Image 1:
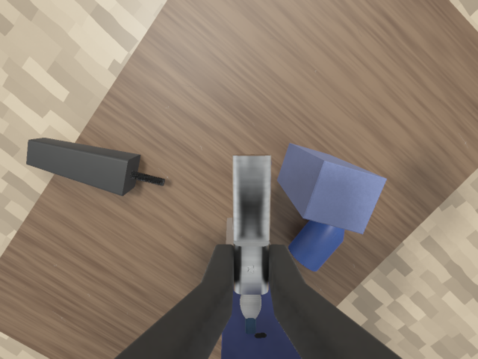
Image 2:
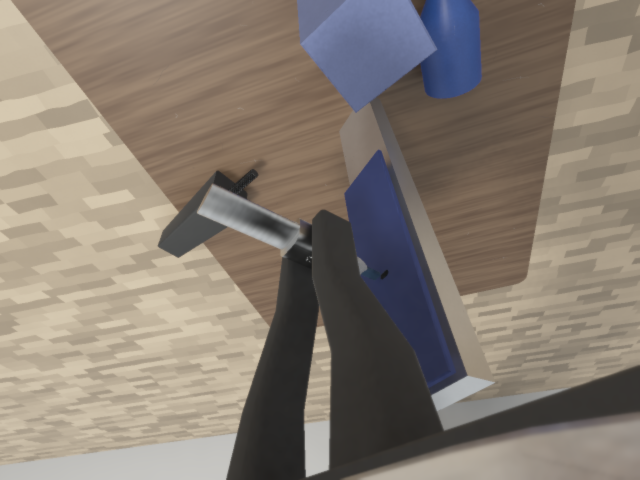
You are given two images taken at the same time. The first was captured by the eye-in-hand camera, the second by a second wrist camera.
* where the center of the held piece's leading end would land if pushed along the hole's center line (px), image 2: (377, 276)
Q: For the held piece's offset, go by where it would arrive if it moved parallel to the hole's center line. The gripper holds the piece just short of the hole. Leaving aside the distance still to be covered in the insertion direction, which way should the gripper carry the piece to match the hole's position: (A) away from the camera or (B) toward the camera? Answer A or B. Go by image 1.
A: B
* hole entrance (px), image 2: (384, 274)
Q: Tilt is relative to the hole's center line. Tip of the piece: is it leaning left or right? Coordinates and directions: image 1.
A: Left.
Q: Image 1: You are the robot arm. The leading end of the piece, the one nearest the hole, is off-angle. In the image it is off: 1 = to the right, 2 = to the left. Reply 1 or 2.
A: 2
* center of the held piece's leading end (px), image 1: (250, 331)
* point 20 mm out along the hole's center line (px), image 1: (257, 285)
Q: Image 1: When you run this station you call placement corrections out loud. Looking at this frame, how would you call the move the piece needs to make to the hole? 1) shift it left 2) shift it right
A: 2
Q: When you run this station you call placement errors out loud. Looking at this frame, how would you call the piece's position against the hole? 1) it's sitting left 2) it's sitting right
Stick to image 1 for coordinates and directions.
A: 1
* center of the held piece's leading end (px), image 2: (376, 276)
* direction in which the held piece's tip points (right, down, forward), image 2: [0.83, 0.38, 0.40]
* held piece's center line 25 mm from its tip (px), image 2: (316, 249)
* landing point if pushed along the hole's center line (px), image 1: (250, 332)
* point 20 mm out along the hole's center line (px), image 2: (334, 256)
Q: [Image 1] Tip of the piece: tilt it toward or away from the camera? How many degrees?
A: Away, 2.3°
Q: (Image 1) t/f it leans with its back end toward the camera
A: false
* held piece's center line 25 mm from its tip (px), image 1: (251, 267)
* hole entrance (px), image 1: (260, 335)
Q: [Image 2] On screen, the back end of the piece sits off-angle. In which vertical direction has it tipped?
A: Up
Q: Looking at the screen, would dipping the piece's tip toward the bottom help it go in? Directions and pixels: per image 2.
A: No
